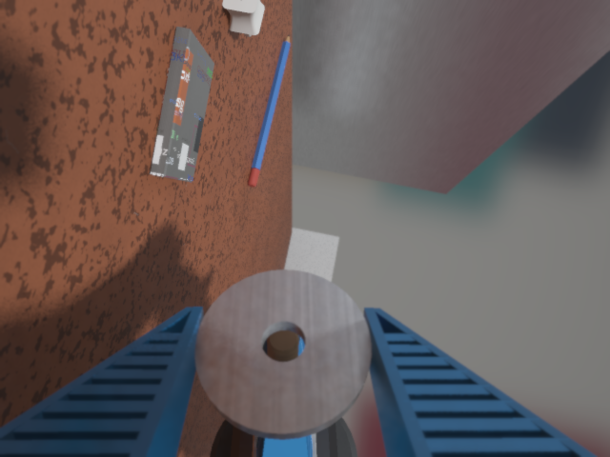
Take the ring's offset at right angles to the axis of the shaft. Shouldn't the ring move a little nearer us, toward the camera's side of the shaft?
No
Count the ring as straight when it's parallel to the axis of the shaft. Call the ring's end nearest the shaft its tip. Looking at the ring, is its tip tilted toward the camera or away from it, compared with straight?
away
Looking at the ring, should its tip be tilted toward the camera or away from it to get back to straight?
toward
